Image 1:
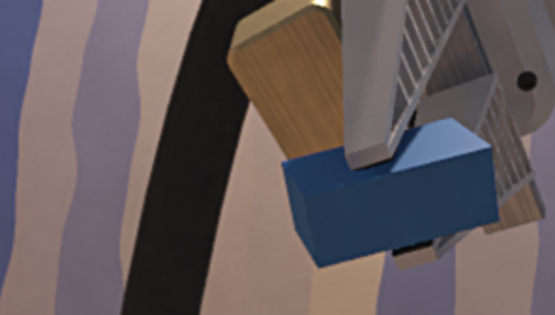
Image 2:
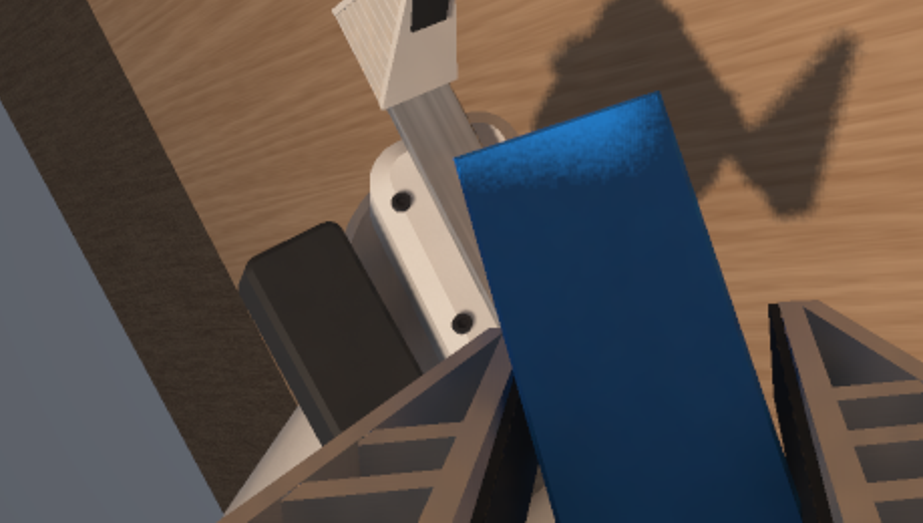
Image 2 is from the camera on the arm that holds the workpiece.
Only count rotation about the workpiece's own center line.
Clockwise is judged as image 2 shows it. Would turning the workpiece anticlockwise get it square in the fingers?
No
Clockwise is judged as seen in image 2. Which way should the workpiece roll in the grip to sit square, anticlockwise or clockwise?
Clockwise
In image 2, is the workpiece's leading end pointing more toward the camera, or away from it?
Away
